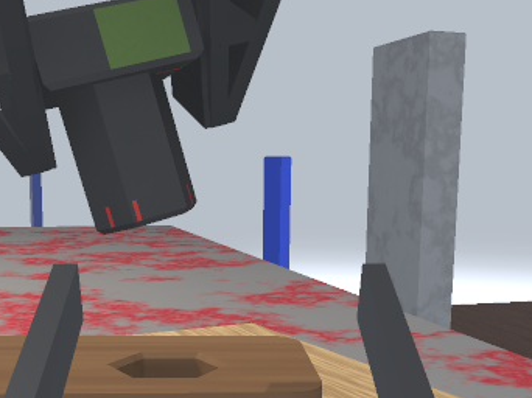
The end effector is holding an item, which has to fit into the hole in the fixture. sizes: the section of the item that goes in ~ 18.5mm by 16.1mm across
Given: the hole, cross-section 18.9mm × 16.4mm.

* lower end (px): (149, 221)
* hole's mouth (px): (167, 363)
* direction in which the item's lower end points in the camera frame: [0.26, 0.95, 0.18]
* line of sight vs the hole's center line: 76 deg
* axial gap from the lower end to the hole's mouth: 0.025 m
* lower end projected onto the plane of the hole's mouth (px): (150, 360)
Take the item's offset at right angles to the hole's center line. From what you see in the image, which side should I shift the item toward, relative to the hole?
The right
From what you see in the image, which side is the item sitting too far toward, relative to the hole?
The left
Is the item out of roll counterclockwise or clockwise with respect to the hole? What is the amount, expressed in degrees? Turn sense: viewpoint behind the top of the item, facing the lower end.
counterclockwise, 20 deg
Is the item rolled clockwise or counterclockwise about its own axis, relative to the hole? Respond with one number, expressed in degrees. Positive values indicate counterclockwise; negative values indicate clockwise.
20
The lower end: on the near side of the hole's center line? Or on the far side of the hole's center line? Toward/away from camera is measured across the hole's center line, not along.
far side
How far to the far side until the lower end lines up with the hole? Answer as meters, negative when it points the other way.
-0.002
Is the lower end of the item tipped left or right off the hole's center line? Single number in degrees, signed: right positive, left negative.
16
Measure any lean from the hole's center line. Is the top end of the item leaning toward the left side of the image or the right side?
Left side
